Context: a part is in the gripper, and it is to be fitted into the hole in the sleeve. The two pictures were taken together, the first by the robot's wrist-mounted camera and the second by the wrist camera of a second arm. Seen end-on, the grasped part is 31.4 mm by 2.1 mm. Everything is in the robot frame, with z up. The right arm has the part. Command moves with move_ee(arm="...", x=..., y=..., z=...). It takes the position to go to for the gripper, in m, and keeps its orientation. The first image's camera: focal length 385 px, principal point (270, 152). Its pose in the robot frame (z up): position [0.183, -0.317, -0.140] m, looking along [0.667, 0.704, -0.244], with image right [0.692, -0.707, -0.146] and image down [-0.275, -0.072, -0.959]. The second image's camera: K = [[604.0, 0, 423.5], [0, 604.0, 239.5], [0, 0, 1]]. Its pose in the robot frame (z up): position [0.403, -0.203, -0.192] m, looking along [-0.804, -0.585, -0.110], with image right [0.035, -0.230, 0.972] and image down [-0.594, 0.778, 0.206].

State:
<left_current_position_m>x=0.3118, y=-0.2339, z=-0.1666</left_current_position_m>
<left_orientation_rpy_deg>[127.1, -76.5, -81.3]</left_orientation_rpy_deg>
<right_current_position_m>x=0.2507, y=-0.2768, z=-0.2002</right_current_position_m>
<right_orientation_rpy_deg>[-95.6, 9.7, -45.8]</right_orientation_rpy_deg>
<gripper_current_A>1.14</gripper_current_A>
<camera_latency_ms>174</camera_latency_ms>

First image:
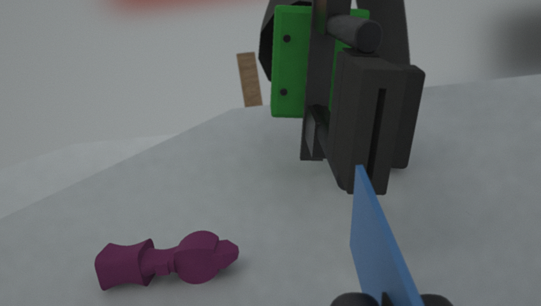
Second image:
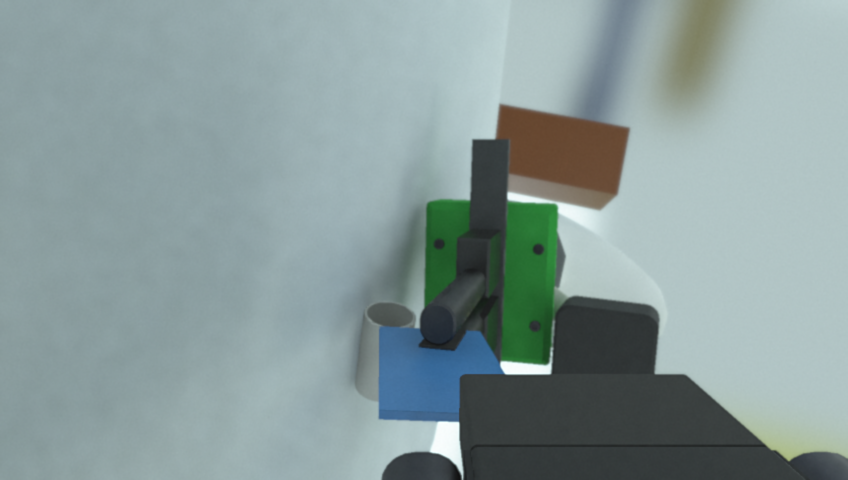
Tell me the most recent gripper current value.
1.14 A
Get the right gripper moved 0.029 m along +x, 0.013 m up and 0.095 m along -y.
move_ee(arm="right", x=0.2797, y=-0.3718, z=-0.1872)
